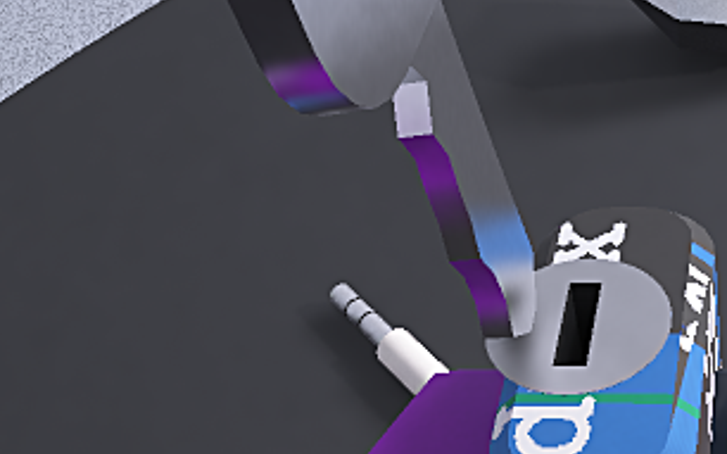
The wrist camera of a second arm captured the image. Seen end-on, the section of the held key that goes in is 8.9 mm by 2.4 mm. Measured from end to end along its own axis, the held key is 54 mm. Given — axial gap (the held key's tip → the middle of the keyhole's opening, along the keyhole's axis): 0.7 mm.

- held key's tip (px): (519, 319)
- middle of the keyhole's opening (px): (577, 323)
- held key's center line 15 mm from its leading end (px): (461, 182)
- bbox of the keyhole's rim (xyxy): [552, 282, 602, 366]
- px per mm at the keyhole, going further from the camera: 9.0
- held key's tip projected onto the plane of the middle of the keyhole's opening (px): (520, 325)
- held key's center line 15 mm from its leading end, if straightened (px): (486, 169)
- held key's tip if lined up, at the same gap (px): (576, 317)

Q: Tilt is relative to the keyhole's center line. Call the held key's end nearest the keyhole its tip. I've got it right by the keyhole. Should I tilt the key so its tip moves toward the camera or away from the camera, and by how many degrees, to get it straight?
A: Tip toward the camera, 2°

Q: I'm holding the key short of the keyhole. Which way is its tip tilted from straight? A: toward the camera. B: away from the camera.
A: B
